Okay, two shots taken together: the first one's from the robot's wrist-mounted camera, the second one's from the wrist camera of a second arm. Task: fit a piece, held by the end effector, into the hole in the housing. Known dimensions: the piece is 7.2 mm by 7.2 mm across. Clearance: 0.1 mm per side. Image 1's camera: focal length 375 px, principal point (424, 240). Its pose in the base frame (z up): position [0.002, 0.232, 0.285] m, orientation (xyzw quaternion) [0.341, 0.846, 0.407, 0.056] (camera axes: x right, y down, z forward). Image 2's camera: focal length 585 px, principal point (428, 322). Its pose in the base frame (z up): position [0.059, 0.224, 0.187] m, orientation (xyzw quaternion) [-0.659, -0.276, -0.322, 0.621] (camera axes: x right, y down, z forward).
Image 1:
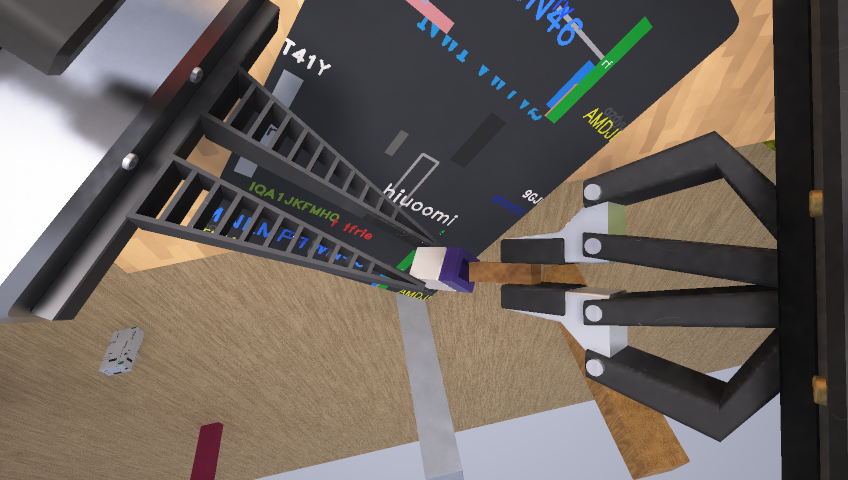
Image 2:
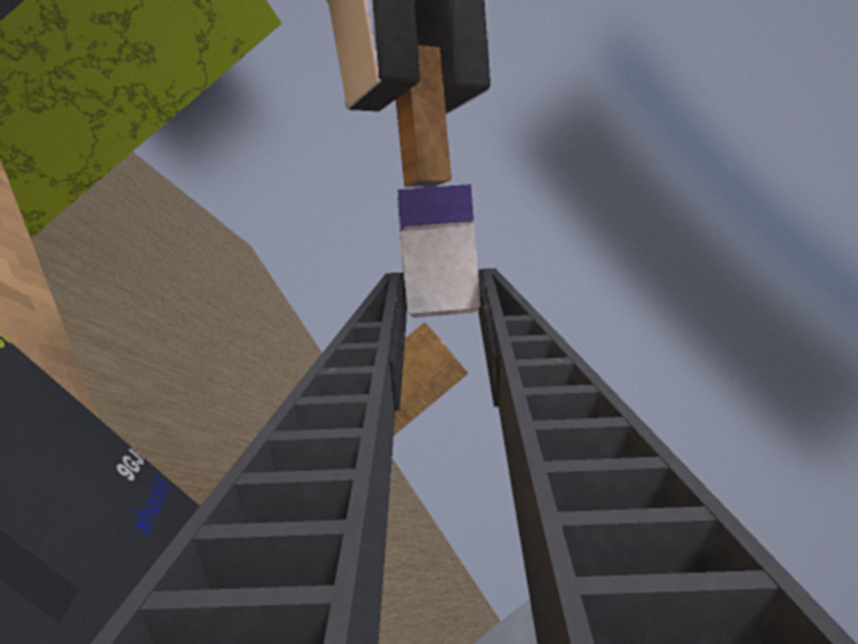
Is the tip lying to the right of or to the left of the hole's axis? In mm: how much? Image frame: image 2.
Left, 1 mm
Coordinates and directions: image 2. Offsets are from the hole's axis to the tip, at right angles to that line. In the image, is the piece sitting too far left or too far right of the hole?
Left
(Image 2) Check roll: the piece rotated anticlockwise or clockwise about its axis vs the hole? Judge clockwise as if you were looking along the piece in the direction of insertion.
Anticlockwise
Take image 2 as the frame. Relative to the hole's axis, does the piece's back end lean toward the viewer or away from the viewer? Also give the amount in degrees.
0°
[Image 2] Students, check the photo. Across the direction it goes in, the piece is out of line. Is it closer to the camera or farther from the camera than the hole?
Farther
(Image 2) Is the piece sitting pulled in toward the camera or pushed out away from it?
Pushed out away from the camera, 2 mm.
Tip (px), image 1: (474, 271)
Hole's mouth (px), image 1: (466, 270)
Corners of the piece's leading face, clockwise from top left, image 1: (468, 262), (479, 261), (479, 279), (469, 281)
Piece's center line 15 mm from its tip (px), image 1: (508, 272)
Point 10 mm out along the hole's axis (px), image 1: (488, 271)
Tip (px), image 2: (427, 183)
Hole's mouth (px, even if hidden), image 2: (432, 192)
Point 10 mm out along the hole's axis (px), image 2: (427, 140)
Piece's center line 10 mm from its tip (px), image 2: (422, 132)
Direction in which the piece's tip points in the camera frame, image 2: [0.10, 0.99, 0.08]
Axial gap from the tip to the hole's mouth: 2 mm
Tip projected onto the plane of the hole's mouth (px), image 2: (428, 193)
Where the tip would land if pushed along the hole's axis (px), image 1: (470, 271)
